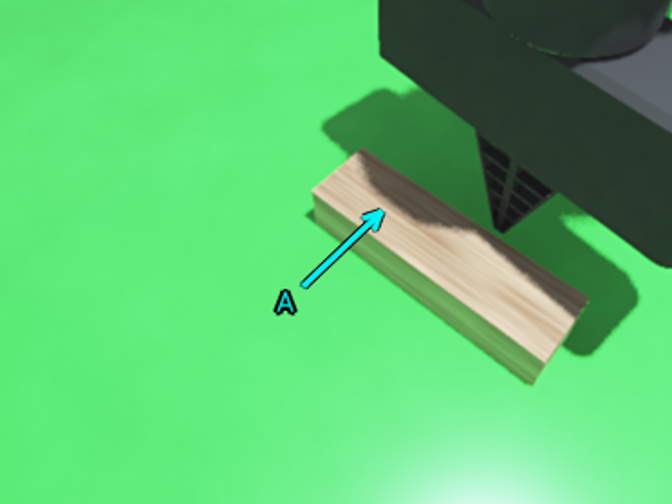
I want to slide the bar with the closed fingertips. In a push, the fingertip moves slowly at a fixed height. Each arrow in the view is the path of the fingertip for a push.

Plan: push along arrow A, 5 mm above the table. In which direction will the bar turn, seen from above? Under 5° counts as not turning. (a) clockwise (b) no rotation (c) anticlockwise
a
